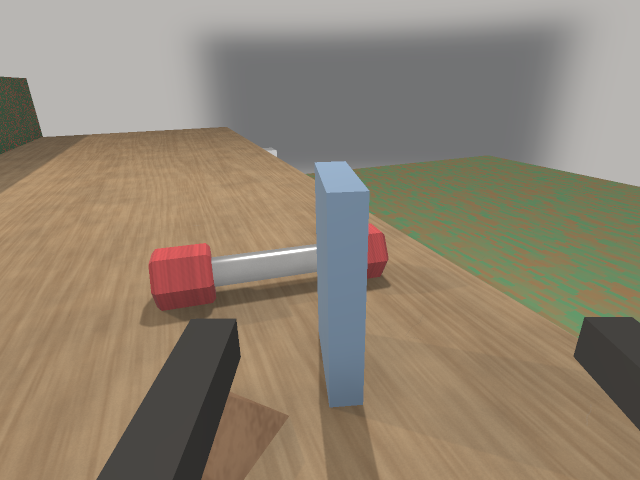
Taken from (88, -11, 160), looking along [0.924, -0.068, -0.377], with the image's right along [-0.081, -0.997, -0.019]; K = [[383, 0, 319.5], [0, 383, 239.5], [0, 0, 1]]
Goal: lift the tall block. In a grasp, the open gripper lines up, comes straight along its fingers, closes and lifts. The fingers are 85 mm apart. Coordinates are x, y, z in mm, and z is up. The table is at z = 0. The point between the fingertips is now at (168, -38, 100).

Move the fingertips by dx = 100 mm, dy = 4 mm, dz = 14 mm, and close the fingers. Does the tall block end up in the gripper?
Yes

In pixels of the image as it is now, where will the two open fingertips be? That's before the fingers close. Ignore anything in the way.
(251, 186) and (427, 184)

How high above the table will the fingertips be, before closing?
114 mm
